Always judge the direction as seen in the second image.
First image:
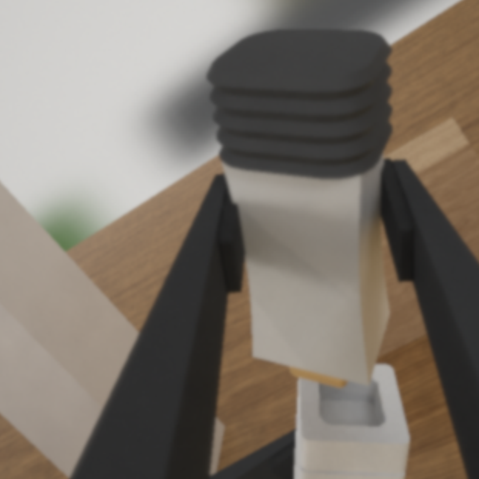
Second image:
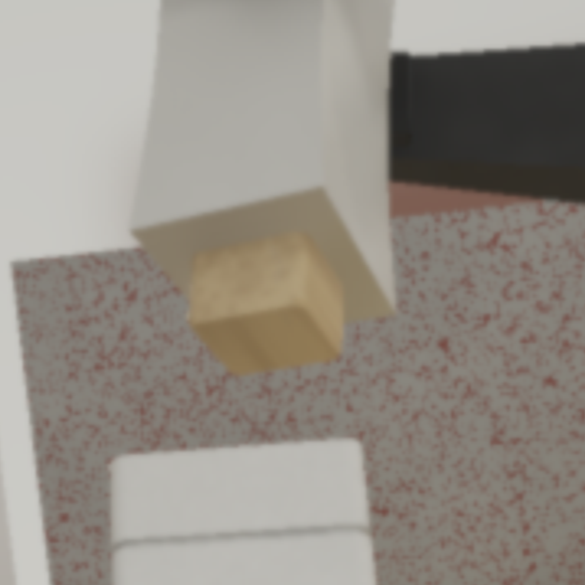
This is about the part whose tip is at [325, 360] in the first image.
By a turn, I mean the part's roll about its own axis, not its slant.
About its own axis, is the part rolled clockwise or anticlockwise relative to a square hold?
Anticlockwise

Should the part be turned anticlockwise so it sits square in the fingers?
No

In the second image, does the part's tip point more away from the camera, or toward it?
Toward
